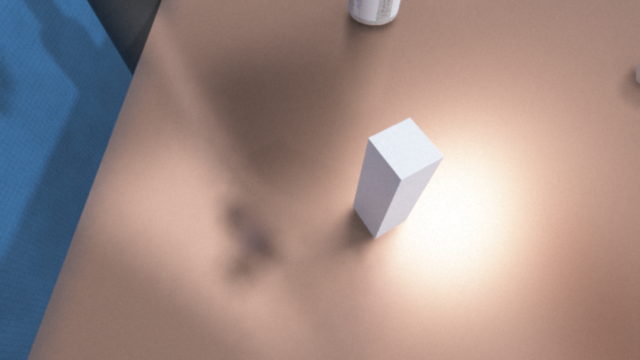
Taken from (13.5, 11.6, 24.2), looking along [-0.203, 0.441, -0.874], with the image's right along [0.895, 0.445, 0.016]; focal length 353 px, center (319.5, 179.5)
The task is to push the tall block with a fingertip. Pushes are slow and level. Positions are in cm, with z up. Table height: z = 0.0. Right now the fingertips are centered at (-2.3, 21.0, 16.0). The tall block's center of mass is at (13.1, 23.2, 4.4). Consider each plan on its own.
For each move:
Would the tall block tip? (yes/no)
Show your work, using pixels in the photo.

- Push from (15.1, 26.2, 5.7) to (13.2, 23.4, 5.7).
Center of mass: (390, 185)
Path: (439, 152) to (396, 174)
The push is 5.7 cm up, and the edge of the base is 1.4 cm past the center of mass.
Tipping takes table friction over about 0.2, and most tables have more.
Answer: yes

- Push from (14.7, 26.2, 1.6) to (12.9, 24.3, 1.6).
Center of mass: (390, 185)
Path: (416, 179) to (385, 190)
The push is 1.6 cm up, and the edge of the base is 1.4 cm past the center of mass.
Tipping takes table friction over about 0.9, and most tables have less.
Answer: no
